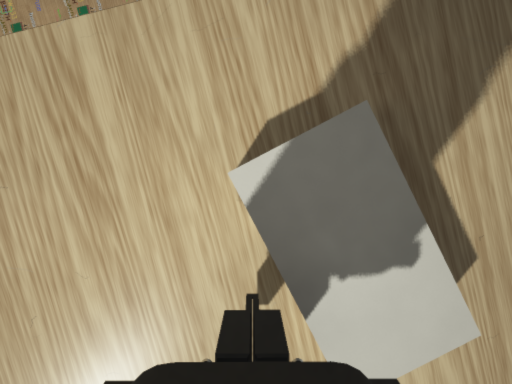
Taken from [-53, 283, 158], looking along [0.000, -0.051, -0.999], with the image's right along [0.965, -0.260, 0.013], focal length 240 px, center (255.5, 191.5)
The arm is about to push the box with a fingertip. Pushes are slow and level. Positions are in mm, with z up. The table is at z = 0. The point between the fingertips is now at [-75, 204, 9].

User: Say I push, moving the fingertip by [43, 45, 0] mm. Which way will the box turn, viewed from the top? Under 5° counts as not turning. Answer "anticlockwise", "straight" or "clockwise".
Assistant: clockwise

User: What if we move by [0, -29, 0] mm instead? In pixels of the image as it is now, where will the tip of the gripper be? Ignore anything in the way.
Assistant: [264, 352]

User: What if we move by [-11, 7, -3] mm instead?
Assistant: [233, 301]

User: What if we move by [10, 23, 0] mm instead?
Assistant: [257, 271]
